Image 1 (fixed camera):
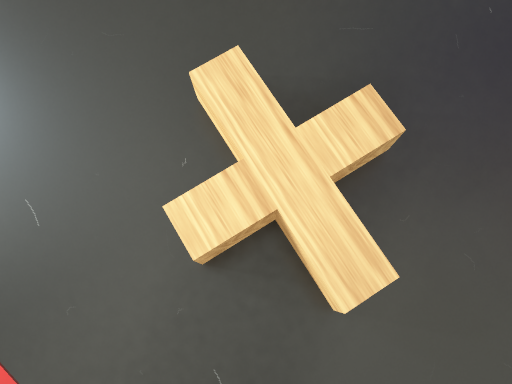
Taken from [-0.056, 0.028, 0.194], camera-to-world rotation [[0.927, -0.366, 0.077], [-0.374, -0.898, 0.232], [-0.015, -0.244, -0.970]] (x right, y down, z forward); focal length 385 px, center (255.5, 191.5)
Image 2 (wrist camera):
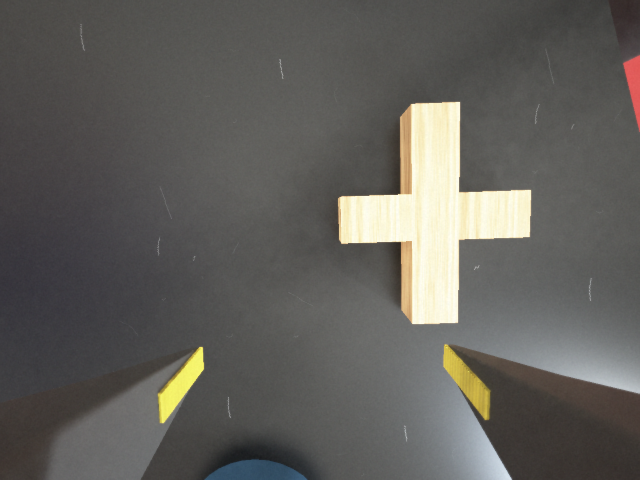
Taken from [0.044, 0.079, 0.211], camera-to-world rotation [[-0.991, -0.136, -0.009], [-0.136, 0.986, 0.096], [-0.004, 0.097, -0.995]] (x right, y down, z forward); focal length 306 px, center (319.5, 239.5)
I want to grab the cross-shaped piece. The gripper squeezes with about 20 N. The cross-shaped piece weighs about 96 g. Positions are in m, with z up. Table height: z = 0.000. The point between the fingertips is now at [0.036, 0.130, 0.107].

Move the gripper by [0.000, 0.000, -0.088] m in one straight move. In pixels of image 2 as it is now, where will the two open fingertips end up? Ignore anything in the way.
[256, 291] and [388, 290]

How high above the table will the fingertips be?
0.019 m

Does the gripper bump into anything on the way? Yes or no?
No

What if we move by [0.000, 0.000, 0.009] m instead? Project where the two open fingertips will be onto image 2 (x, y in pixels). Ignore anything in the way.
[192, 371] and [454, 368]

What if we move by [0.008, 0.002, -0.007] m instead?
[189, 352] and [415, 350]

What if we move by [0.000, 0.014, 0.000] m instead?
[199, 395] and [436, 393]

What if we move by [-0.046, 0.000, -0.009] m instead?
[332, 363] and [554, 360]

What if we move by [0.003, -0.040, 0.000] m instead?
[204, 246] and [453, 243]

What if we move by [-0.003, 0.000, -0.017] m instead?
[226, 338] and [434, 336]

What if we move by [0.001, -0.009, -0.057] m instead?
[243, 290] and [402, 288]

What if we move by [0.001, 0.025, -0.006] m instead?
[201, 411] and [424, 409]
